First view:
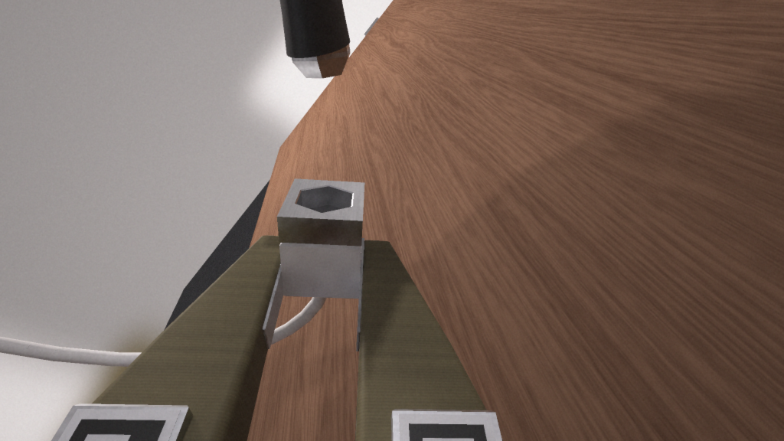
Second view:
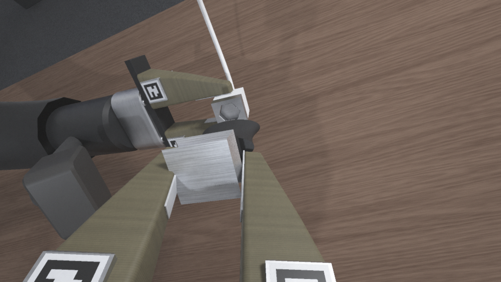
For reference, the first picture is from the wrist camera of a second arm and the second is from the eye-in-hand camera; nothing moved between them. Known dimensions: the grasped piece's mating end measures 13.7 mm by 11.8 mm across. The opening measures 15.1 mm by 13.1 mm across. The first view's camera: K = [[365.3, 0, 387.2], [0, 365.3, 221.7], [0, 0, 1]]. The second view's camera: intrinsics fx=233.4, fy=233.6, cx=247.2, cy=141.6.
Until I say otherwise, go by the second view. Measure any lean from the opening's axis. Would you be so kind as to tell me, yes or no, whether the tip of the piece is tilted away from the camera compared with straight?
Yes

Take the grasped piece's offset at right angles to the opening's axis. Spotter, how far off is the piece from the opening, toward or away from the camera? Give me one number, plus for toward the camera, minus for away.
+3.6 mm

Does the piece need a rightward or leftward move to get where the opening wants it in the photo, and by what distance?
Leftward, 4.7 mm

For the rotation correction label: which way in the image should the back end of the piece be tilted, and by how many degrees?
Right, 7°

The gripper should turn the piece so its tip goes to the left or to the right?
So the tip goes to the left.

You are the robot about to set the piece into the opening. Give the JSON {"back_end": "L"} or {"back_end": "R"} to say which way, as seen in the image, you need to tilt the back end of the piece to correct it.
{"back_end": "R"}
